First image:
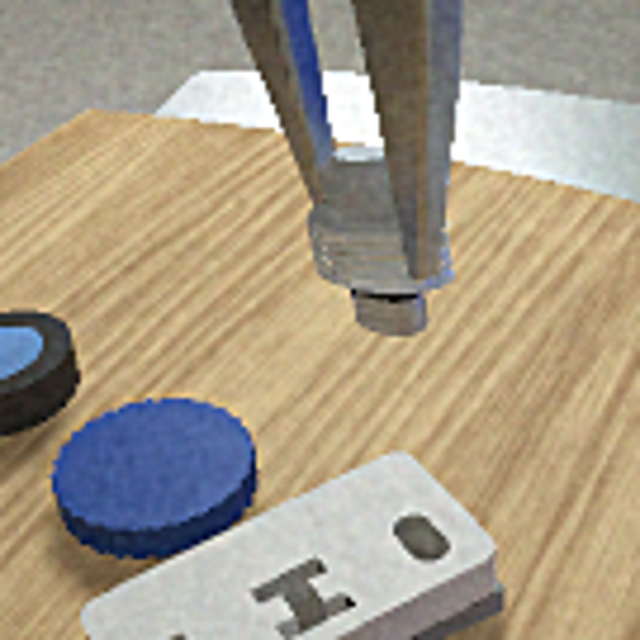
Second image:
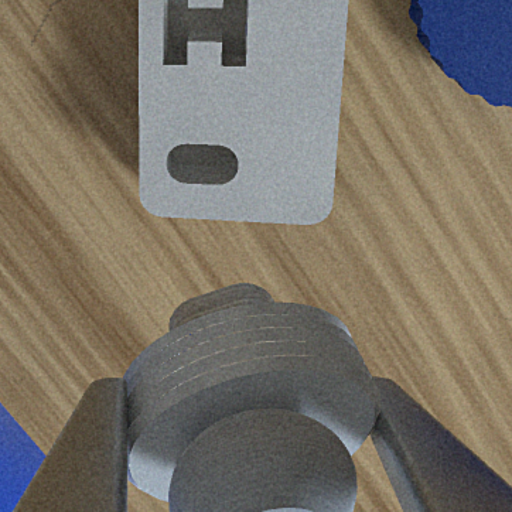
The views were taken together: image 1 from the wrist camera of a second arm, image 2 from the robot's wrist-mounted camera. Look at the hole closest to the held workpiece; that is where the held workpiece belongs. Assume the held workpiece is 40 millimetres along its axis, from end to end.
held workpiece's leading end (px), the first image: (392, 323)
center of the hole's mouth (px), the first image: (421, 537)
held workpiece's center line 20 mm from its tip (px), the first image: (377, 240)
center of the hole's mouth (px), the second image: (202, 164)
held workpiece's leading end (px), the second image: (221, 315)
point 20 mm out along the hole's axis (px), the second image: (198, 198)
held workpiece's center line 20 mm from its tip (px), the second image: (242, 406)
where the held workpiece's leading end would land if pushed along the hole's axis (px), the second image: (223, 166)
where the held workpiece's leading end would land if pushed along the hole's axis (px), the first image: (411, 524)
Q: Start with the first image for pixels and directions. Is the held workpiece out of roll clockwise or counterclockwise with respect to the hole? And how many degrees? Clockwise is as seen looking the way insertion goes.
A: counterclockwise, 20°
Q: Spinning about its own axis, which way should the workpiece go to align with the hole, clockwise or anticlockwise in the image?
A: It should go clockwise.
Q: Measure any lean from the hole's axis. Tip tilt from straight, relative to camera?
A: 7° toward the camera.
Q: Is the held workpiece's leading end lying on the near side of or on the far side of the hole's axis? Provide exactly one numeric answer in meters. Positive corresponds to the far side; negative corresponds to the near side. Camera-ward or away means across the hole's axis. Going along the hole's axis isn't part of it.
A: 0.0047
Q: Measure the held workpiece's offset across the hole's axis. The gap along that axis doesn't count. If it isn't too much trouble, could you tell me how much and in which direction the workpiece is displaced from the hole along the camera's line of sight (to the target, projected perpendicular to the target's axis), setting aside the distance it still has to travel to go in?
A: 4.7 mm away from the camera
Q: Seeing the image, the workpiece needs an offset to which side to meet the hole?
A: The right
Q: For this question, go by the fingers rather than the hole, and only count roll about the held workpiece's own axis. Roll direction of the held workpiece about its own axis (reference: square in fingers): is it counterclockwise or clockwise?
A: counterclockwise
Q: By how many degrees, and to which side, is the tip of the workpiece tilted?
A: 4° to the right
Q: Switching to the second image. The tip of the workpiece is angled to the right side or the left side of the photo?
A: It is angled to the left side.
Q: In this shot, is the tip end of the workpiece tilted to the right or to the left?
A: It's tilted to the left.
